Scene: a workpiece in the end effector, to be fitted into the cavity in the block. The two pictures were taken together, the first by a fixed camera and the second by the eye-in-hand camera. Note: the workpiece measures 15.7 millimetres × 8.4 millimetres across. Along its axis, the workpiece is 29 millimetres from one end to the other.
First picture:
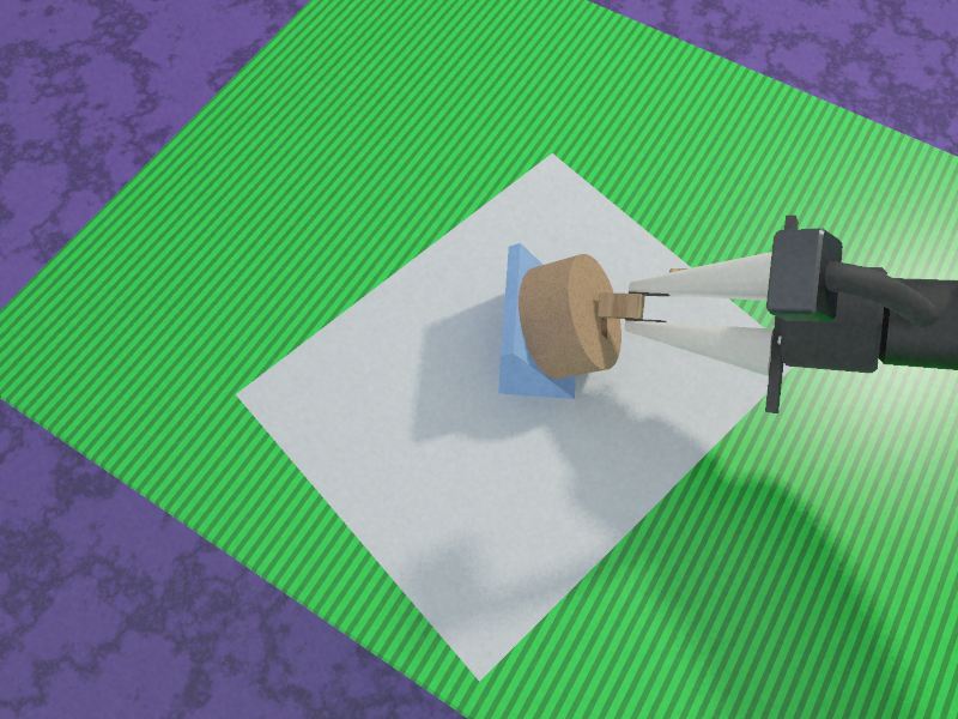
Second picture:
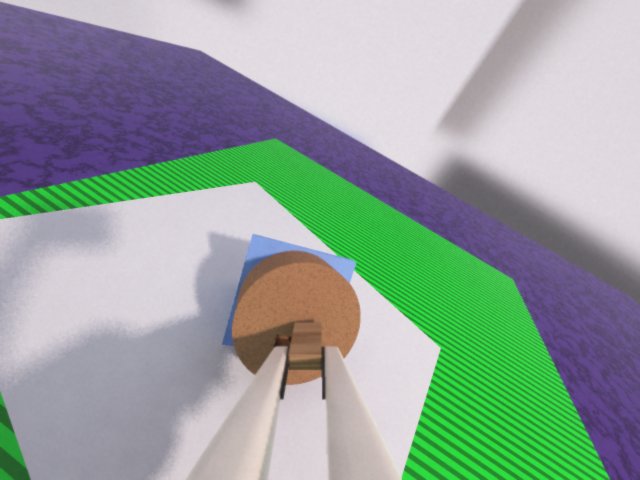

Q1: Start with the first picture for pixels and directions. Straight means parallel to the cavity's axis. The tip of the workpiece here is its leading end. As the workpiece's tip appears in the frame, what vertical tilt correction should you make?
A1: Tip tilted down
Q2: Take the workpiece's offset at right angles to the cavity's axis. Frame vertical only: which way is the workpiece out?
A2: Toward the top
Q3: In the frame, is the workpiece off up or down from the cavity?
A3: up
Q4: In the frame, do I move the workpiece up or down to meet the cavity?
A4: down
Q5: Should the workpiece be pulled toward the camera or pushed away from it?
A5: pushed
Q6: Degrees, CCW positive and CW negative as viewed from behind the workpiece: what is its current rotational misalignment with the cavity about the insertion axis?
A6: 18°
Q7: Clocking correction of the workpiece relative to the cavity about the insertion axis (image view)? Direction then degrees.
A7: CW 18 deg
